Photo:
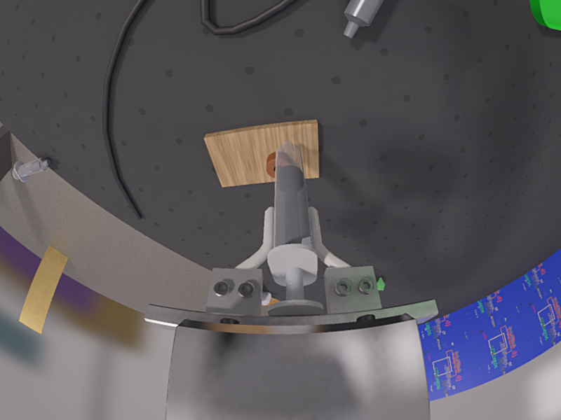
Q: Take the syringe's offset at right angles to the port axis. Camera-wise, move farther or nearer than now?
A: Farther

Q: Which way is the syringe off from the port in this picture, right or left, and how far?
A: Right, 6 mm

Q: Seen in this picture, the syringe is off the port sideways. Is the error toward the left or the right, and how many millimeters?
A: Toward the right, 6 mm

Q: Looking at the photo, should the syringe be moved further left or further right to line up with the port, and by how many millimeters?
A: Further left, 6 mm
